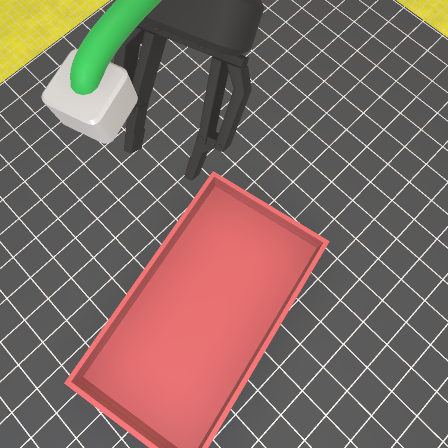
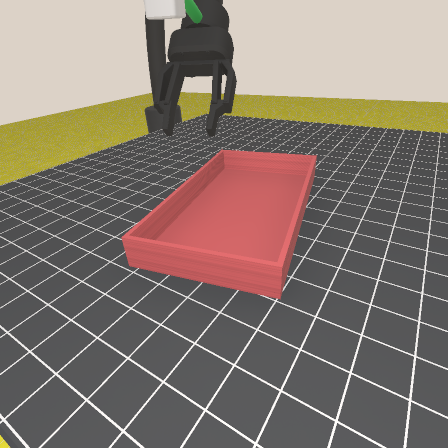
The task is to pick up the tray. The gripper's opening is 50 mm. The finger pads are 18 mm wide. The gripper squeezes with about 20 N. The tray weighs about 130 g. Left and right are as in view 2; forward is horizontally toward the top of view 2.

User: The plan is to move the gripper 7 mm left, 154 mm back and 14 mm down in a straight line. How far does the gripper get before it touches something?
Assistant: All the way
